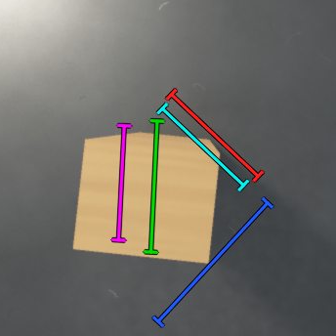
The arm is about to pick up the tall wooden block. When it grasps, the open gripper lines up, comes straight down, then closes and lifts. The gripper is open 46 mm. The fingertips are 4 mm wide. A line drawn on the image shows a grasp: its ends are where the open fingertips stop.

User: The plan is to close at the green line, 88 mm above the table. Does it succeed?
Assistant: Yes
